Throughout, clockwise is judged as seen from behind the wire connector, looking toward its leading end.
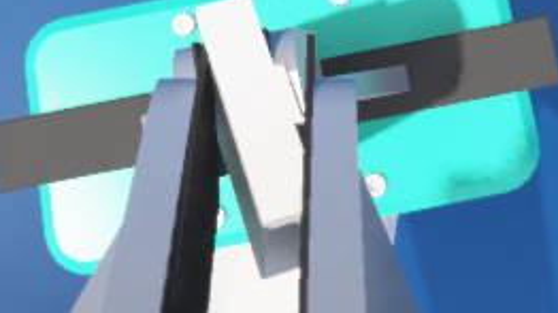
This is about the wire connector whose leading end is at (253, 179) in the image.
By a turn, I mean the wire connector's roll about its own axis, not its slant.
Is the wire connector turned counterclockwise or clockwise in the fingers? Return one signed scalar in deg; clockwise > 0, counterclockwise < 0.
-20
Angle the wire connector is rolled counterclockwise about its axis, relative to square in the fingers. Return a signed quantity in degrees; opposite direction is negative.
20
